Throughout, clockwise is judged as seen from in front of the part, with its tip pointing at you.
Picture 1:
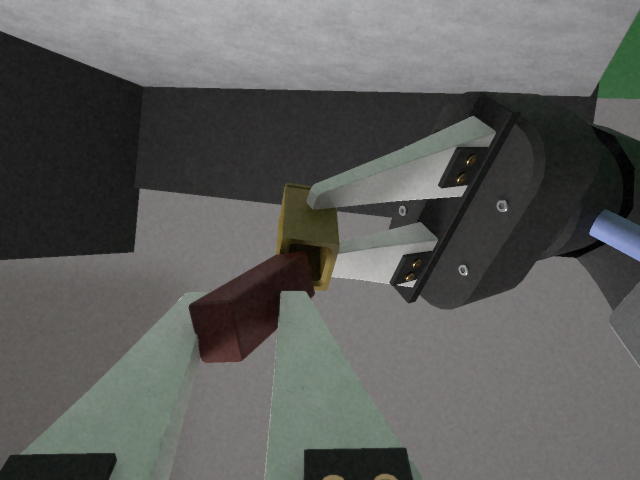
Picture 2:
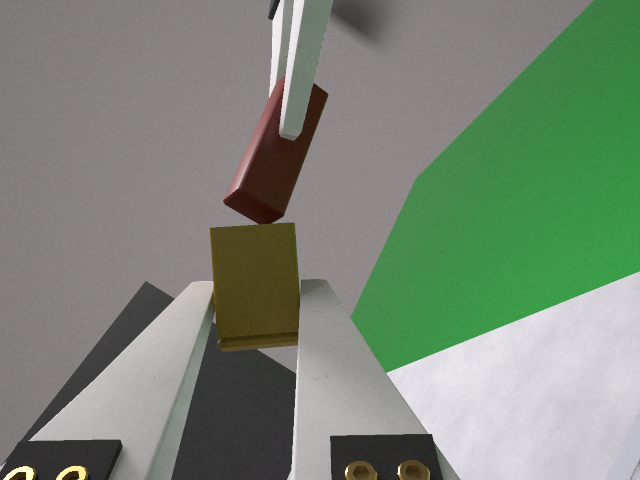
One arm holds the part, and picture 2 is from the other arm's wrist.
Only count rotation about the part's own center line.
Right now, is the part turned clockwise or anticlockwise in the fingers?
Clockwise
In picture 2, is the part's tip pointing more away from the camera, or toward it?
Toward
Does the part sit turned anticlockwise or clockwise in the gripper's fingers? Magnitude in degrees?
Clockwise, 11.4°
